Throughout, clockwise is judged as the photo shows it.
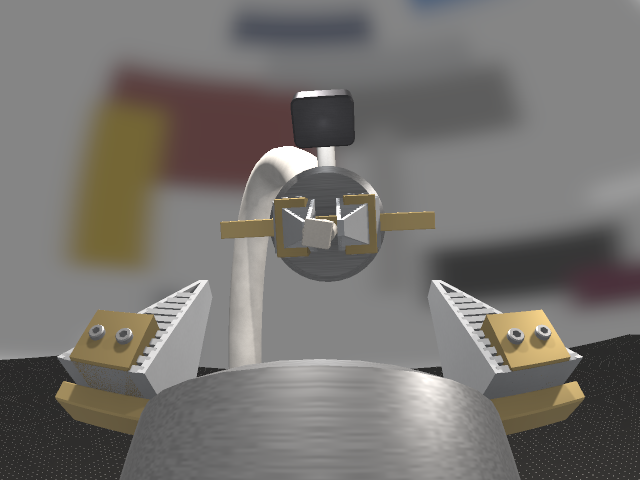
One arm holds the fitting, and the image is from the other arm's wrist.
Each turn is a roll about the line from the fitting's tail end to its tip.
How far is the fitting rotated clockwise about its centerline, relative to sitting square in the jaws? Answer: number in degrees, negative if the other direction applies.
11

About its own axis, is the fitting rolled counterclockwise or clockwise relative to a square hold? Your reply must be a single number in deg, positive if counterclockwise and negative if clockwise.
-11
